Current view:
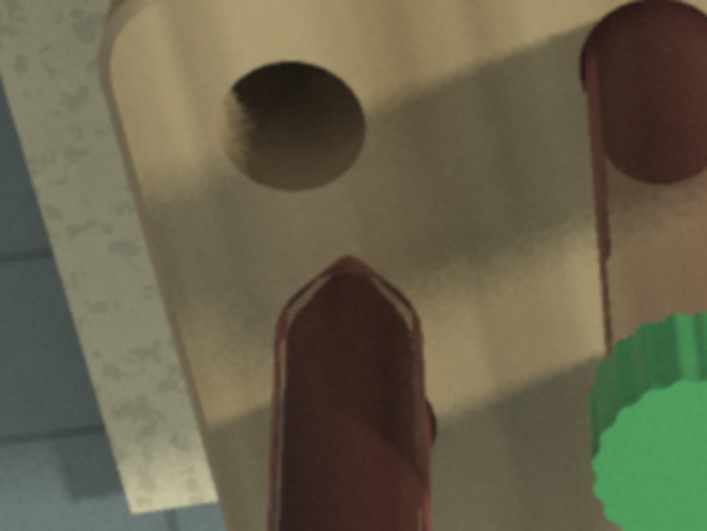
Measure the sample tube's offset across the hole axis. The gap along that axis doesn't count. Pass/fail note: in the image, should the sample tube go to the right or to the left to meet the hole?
To the left

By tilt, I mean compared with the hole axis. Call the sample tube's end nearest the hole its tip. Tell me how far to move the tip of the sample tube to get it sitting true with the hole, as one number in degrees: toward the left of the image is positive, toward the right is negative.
-2°

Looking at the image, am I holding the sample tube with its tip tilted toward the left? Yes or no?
Yes

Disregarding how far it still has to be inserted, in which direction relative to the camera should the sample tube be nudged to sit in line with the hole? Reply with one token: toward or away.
toward

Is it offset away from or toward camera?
Away

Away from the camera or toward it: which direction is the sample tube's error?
Away from the camera.
